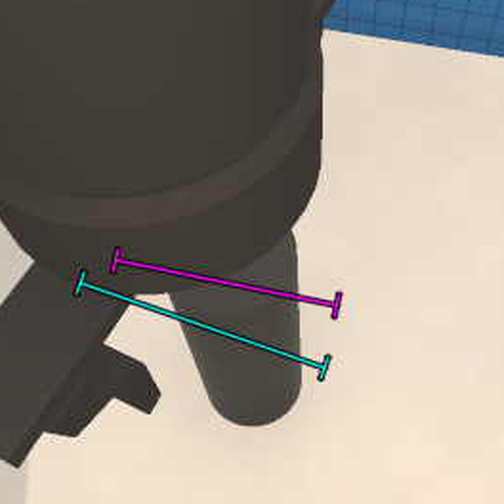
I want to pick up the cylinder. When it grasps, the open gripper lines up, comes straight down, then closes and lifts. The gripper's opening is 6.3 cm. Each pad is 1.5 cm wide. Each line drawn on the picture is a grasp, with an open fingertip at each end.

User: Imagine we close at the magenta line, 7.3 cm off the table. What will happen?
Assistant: It's held firmly, and lifts cleanly.
